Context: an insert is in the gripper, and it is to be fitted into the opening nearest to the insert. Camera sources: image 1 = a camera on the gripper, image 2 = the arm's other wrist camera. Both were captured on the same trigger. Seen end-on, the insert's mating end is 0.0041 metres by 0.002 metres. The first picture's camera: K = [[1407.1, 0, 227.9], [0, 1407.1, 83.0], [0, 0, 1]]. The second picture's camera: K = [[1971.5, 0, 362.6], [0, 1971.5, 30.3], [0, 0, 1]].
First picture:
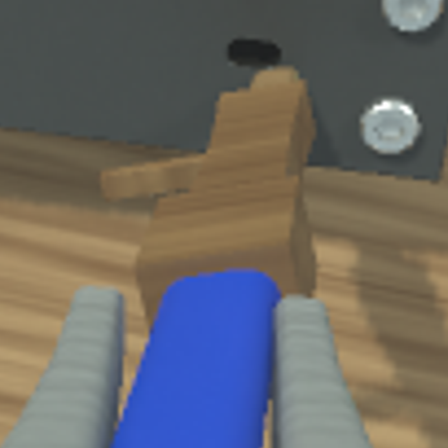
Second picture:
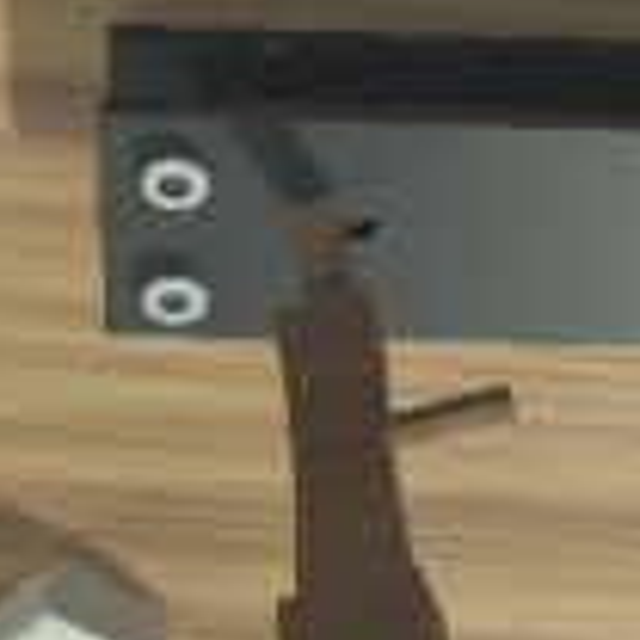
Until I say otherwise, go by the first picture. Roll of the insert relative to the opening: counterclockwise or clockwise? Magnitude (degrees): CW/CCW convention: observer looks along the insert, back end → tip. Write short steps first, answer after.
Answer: Across its tip, its midline runs from (253, 83) to (298, 75)
Matched to the opening, that would run from (252, 76) to (298, 82)
So it's rolled about 19° counterclockwise
Answer: 19 deg counterclockwise
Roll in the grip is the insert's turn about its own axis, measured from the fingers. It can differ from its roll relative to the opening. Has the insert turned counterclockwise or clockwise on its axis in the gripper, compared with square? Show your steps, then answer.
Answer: Across its tip, its midline runs from (253, 83) to (298, 75)
Square in the fingers, that would run from (252, 77) to (298, 81)
So it's rolled about 15° counterclockwise
Answer: Counterclockwise
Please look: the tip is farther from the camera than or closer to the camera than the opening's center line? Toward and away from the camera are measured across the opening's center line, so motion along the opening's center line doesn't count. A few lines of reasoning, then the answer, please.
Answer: The first picture: tip at (275, 79), opening at (253, 54)
The second picture: tip at (318, 224), opening at (345, 226)
Let g be the gap along the axis, d the offset away from the first picture's camera, and s the offset to the right in the first picture
s ≈ 2.0 mm
In the first picture it looks 2.0 mm out along the axis: 0.39 g + 0.92 d - 0.02 s = 2.0
In the second picture it looks -0.2 mm out along the axis: 0.67 g - 0.74 d - 0.01 s = -0.2
Solving: g = 1.5 mm, d = 1.6 mm
Answer: Farther
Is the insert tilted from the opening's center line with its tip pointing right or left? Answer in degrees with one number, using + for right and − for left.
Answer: 4
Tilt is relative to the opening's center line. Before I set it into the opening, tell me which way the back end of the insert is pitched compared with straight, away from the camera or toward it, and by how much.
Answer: Toward the camera by 6°
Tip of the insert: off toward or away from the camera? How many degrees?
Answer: Away, 6°
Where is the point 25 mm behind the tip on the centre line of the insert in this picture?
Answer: (249, 190)
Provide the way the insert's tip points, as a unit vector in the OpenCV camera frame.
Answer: [0.11, -0.31, 0.94]
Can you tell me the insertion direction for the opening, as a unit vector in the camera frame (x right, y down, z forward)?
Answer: [0.04, -0.41, 0.91]
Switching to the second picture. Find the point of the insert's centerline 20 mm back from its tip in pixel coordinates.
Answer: (343, 448)
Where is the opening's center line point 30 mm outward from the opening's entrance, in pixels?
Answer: (357, 549)
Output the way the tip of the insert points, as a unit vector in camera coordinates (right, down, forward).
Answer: [-0.10, -0.67, 0.74]
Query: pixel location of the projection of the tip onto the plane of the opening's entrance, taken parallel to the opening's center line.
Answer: (317, 211)
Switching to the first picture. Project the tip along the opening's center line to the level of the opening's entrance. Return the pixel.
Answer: (276, 72)
